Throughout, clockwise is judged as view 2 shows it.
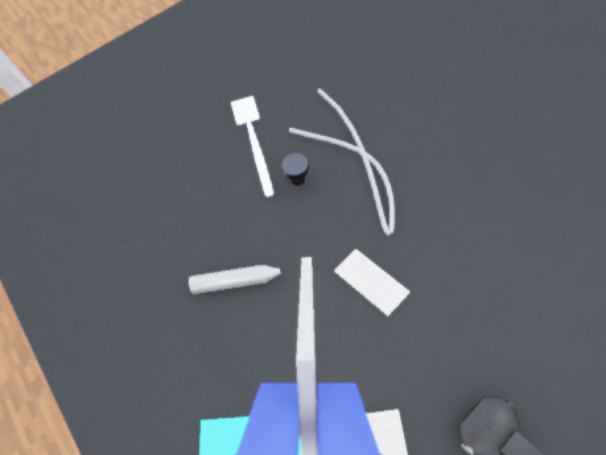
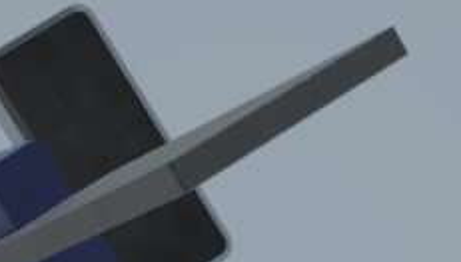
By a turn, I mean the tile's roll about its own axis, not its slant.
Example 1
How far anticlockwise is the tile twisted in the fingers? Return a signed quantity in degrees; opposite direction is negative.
-2
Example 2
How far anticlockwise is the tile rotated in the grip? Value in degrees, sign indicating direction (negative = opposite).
-2
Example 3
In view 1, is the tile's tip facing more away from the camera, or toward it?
away
